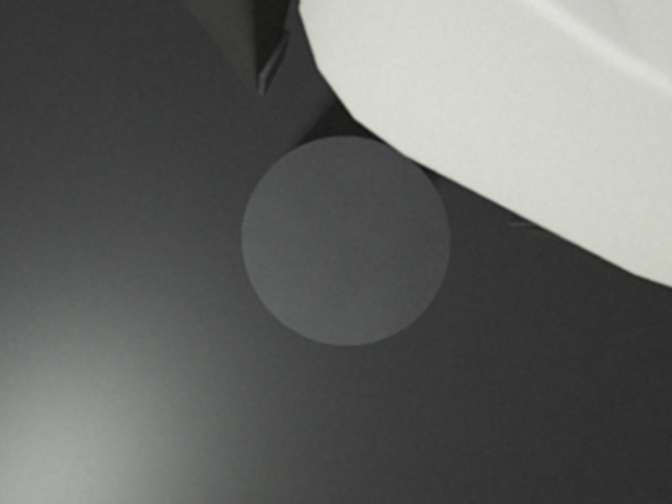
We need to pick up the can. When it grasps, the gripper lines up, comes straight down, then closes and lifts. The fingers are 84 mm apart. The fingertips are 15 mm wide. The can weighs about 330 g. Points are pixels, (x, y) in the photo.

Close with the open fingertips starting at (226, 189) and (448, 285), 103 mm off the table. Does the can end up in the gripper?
Yes.
